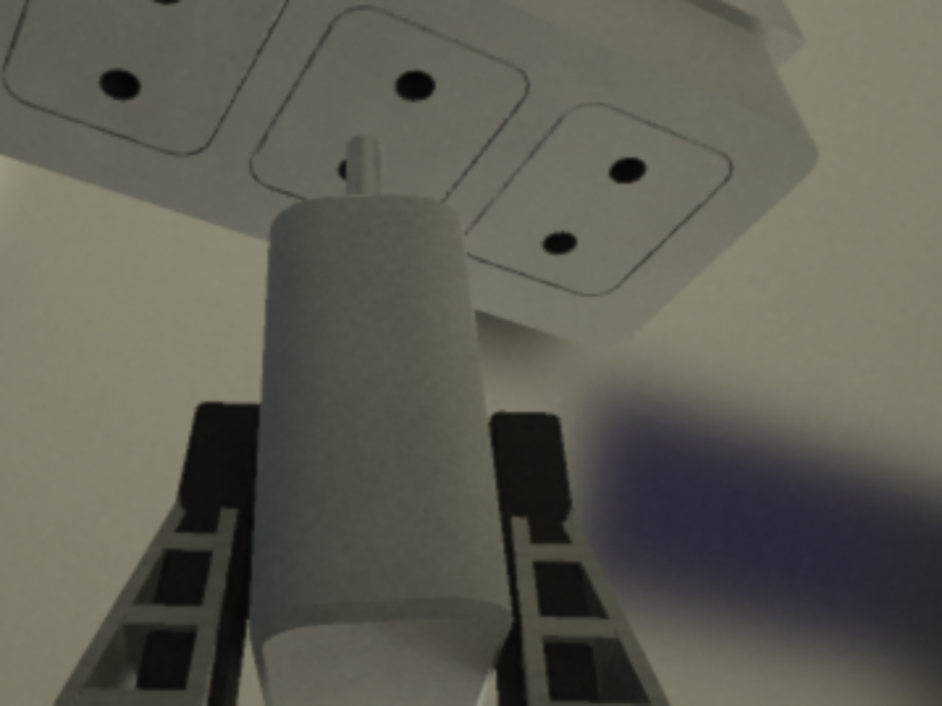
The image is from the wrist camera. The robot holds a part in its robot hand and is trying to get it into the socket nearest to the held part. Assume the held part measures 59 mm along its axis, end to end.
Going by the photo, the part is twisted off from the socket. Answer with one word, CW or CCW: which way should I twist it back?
CW
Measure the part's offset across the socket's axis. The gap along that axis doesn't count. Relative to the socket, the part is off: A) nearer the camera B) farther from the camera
A
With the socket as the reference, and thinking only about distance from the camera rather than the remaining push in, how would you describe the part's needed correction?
Further from the camera
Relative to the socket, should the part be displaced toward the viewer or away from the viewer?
Away from the viewer
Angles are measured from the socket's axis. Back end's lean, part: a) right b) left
a
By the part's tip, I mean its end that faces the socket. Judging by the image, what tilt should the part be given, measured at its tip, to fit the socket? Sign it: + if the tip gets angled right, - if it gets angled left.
2.3°
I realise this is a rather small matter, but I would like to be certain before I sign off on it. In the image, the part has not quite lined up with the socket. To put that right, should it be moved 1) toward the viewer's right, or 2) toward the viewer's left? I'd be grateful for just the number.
1
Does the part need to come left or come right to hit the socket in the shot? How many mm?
Right, 3.2 mm
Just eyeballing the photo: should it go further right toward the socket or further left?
It should go further right.
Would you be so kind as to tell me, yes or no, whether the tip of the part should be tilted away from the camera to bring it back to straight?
Yes
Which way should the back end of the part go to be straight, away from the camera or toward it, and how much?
Toward the camera, 5.3 degrees.
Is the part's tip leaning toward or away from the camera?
It's leaning toward the camera.
